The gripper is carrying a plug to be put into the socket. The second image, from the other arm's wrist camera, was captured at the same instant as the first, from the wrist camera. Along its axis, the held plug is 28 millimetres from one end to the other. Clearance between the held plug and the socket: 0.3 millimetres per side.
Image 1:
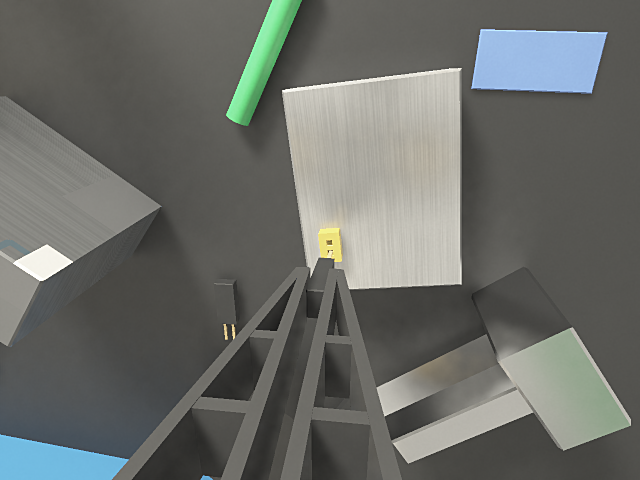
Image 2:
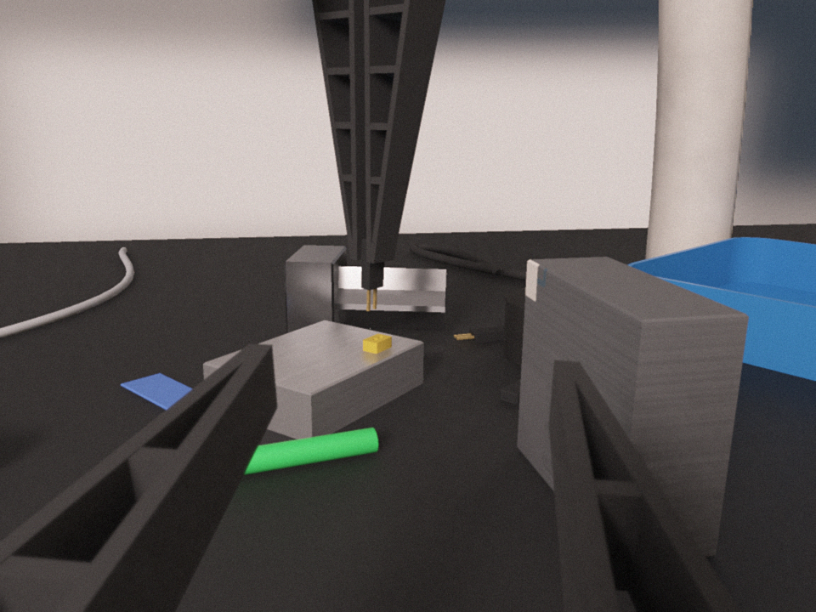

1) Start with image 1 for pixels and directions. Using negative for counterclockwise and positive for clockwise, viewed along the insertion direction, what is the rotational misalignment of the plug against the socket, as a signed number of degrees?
+7°
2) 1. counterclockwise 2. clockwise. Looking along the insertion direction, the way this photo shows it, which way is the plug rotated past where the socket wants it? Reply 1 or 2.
2
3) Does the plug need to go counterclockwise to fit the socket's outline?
Yes
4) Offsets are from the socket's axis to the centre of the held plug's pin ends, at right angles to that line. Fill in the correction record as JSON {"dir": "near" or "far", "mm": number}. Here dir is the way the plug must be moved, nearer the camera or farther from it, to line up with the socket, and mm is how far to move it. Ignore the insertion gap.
{"dir": "far", "mm": 2.0}
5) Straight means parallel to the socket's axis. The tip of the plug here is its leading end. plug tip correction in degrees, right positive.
-2
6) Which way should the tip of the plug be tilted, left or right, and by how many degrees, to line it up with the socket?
Left, 2 degrees
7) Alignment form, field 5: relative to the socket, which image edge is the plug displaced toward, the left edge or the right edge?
Right edge
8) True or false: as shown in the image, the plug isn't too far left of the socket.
True
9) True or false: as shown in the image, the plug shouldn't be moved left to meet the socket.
False
